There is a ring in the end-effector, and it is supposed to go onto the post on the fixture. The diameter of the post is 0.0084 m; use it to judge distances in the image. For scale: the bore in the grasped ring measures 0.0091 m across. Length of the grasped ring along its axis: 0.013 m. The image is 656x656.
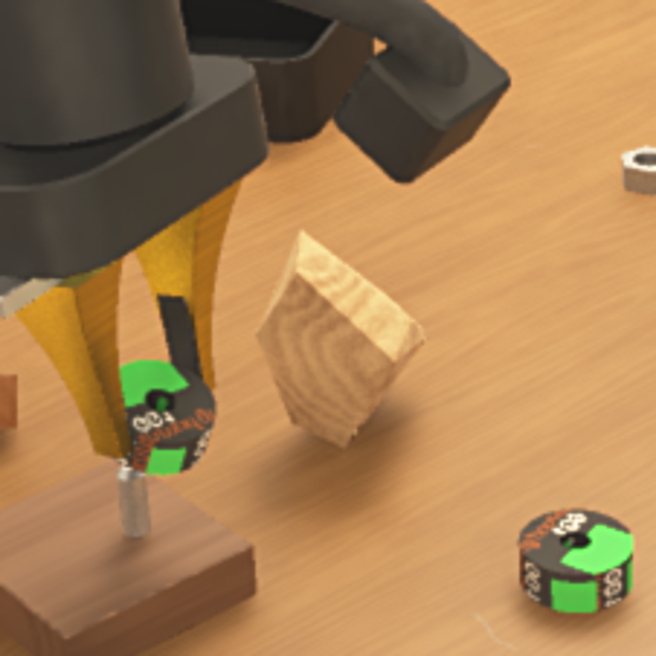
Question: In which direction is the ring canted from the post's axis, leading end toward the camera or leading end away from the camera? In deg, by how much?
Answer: 14.9 deg away
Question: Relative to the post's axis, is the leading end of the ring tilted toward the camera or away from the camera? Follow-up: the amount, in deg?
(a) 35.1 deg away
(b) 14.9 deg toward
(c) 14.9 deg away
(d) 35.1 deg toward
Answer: c
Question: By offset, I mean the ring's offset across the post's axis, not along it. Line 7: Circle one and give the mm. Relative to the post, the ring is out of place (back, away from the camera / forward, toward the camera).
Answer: Forward, toward the camera, 6 mm
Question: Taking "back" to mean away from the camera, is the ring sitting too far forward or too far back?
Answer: too far forward
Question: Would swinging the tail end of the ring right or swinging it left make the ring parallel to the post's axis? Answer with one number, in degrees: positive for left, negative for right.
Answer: +15.3
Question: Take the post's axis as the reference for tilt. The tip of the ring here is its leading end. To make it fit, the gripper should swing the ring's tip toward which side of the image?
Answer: Right
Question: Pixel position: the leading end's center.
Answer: (150, 433)
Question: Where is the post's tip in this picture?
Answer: (129, 466)
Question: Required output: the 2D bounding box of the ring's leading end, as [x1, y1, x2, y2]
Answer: [94, 393, 206, 476]
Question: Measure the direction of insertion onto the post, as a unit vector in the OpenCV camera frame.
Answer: [0.08, 0.90, 0.42]
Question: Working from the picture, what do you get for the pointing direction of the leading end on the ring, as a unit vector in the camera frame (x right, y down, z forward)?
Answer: [-0.20, 0.76, 0.61]
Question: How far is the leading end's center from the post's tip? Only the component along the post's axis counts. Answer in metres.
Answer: 0.013 m
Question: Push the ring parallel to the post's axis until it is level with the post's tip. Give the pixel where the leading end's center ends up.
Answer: (155, 474)
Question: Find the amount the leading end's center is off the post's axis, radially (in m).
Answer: 0.009
